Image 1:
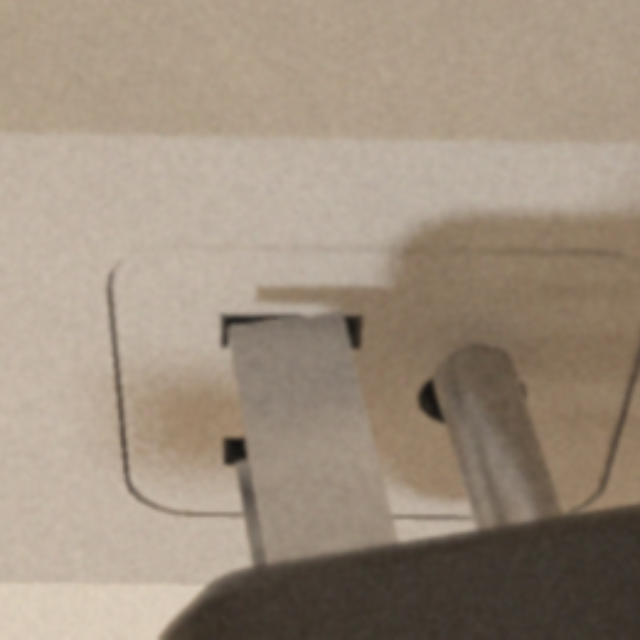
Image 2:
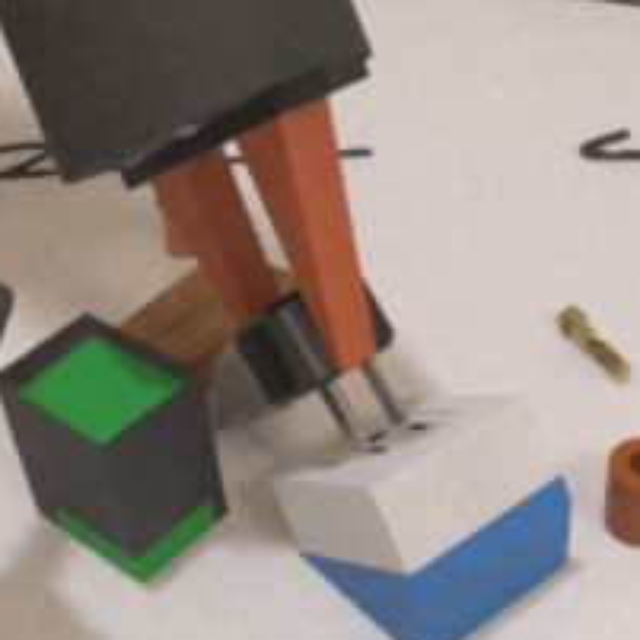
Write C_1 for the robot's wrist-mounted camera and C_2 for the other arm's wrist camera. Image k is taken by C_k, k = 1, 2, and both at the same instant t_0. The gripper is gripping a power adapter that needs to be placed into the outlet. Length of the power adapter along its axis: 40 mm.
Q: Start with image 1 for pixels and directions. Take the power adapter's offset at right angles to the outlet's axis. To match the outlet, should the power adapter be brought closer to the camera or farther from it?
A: Farther
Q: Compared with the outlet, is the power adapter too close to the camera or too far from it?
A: Too close
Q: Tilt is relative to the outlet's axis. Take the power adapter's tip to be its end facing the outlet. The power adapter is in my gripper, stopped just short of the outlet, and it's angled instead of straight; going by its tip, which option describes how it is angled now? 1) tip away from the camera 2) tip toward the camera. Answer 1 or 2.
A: 1
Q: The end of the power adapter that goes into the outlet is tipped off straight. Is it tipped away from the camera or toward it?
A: away
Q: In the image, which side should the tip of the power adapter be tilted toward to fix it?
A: Right
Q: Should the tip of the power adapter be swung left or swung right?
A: It should be swung right.
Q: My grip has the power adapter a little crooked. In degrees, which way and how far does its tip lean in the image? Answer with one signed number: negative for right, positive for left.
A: 10°
